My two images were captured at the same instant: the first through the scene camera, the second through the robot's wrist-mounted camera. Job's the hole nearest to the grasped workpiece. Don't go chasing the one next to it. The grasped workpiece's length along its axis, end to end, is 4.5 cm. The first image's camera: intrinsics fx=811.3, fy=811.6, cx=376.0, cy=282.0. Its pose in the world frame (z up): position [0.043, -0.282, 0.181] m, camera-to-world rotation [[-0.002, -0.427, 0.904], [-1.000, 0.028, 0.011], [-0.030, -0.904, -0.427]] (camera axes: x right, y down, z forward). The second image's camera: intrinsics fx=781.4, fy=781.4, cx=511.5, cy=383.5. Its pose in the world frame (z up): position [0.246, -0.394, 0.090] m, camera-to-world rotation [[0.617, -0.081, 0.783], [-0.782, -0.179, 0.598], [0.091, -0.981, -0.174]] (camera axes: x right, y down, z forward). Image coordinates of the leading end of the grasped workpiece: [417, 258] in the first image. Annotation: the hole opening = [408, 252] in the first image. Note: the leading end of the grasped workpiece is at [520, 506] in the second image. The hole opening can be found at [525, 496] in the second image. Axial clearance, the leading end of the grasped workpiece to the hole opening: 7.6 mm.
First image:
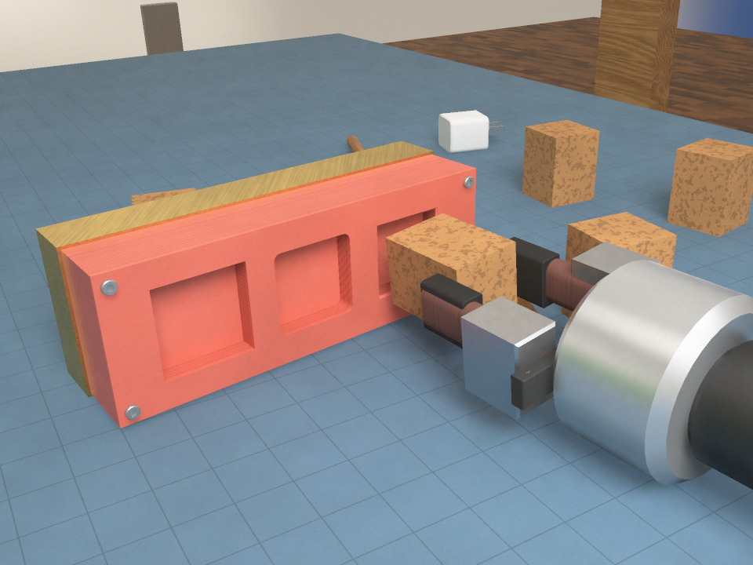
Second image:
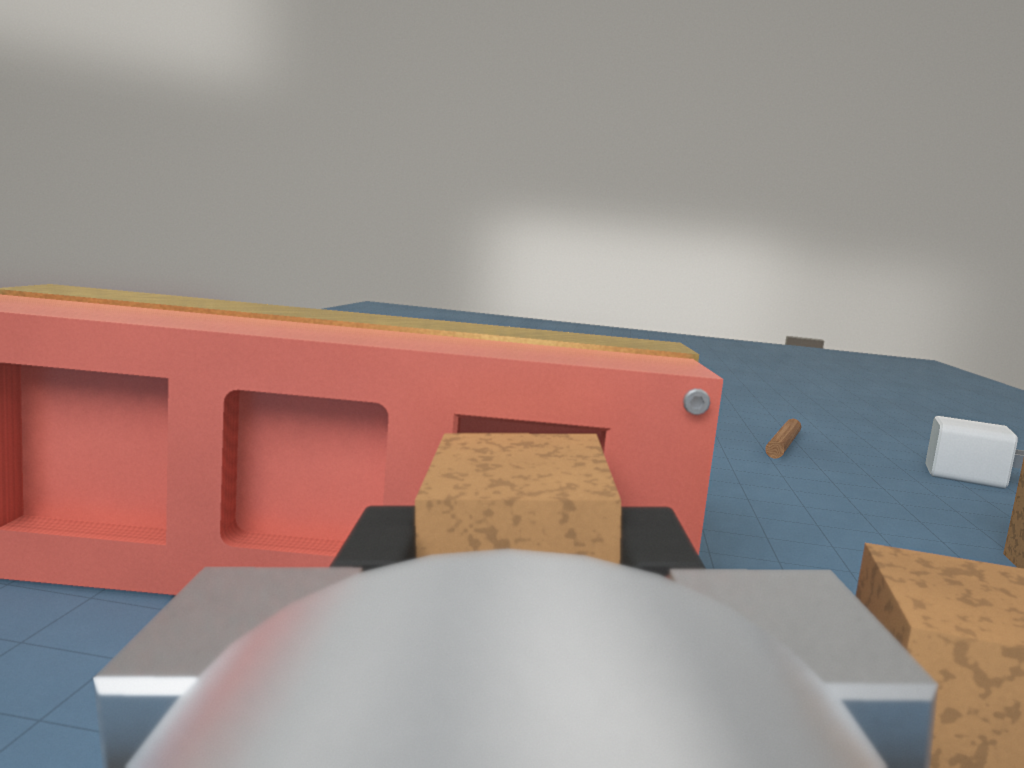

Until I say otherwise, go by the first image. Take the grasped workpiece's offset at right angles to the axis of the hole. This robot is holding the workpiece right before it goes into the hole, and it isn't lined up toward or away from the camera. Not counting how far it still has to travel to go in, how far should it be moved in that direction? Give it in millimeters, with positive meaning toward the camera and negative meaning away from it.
-1.0 mm

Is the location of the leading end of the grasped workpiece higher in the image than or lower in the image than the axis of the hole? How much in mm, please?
Lower, 0.5 mm

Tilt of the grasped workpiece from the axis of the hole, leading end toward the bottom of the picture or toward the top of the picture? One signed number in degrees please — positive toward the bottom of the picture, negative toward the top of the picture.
0

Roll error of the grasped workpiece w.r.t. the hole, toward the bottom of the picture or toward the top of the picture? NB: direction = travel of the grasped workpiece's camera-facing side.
Down

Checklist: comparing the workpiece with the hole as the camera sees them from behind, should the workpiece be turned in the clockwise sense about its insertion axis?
Yes
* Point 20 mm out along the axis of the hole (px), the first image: [437, 266]
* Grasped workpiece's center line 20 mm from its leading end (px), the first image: [447, 272]
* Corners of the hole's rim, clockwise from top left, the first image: [378, 227], [436, 209], [436, 276], [380, 296]
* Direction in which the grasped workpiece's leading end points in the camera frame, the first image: [-0.61, -0.32, 0.73]
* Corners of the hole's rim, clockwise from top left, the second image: [457, 418], [606, 432], [590, 572], [446, 559]
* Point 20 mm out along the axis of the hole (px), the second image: [525, 527]
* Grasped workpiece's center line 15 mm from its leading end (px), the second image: [519, 530]
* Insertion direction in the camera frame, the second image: [0.02, -0.17, 0.98]
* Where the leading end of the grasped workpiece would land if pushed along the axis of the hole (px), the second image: [520, 495]
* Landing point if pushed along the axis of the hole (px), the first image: [406, 253]

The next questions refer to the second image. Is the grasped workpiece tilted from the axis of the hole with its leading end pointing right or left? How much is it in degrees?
0 degrees

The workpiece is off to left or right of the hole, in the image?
Left

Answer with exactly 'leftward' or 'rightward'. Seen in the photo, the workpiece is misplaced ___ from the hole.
leftward
